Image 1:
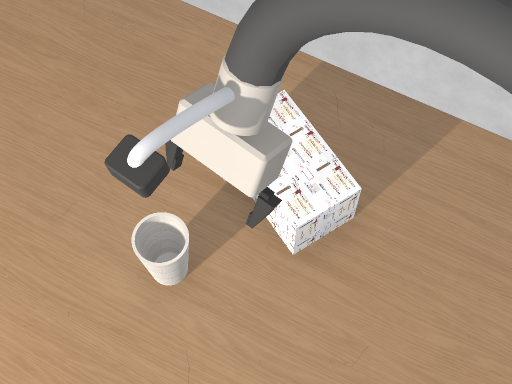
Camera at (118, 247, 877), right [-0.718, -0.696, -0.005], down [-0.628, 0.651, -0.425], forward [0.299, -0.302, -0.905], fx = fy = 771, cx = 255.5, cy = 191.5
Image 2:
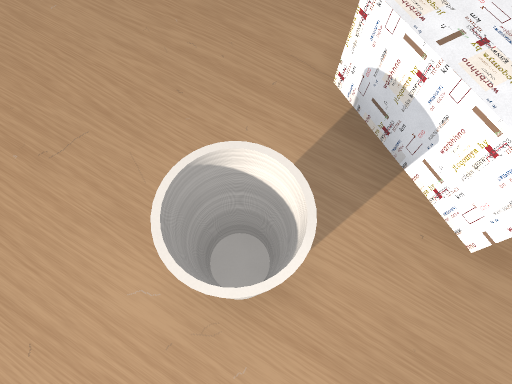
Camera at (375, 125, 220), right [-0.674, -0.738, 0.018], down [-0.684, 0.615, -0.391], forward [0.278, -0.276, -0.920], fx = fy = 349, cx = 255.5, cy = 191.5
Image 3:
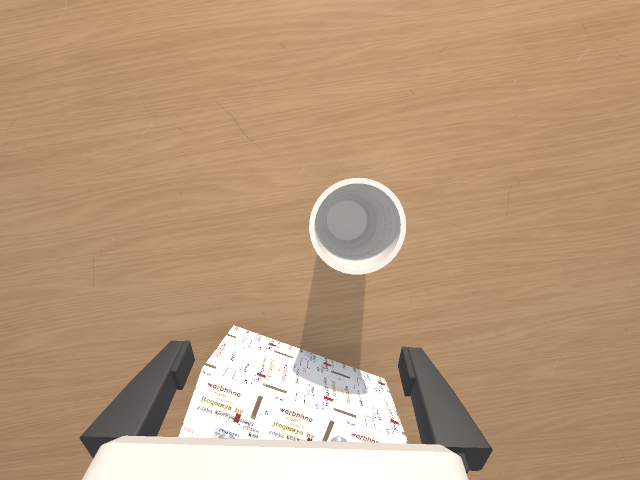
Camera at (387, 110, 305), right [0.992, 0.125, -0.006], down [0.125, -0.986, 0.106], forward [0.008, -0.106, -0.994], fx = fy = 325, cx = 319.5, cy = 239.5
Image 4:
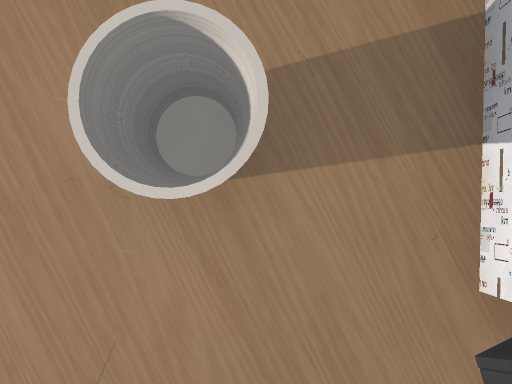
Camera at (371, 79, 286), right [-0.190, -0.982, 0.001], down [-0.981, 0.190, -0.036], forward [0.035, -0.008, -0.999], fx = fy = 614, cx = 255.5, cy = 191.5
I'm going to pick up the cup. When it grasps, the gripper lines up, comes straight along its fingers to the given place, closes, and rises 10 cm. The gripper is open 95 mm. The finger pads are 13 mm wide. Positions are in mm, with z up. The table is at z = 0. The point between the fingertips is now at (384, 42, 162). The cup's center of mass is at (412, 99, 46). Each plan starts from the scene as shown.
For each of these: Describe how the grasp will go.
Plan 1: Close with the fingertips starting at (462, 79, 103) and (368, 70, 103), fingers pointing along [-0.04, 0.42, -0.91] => The fingers miss it, and close on air.
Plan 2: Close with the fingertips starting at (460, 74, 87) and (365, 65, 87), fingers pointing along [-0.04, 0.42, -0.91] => It slips out as the fingers close.
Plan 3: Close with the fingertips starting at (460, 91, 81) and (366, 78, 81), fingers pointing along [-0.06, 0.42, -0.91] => It's held firmly, and lifts cleanly.
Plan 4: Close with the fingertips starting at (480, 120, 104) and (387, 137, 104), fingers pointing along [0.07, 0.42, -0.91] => The fingers miss it, and close on air.
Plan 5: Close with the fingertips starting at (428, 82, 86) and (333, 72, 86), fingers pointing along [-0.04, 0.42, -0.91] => A finger hits the cup on the way in.
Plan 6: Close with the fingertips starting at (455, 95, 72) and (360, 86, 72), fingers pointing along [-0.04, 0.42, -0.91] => It's held firmly, and lifts cleanly.
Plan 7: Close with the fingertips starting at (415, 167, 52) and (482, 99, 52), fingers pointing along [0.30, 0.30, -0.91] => The body of the gripper hits the cup on the way in.
